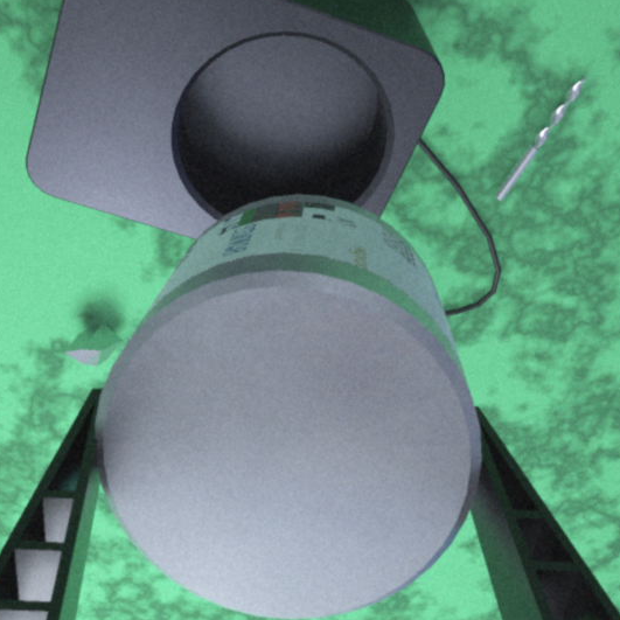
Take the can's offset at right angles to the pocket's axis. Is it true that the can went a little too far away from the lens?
Yes
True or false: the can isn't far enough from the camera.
False
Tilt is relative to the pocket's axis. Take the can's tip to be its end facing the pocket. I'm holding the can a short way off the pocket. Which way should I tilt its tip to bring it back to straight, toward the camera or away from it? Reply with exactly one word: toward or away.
toward
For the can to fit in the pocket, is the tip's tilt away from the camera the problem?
Yes
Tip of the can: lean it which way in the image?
Left
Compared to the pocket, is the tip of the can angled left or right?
Right.
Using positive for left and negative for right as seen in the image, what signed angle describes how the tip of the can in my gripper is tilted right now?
-4°
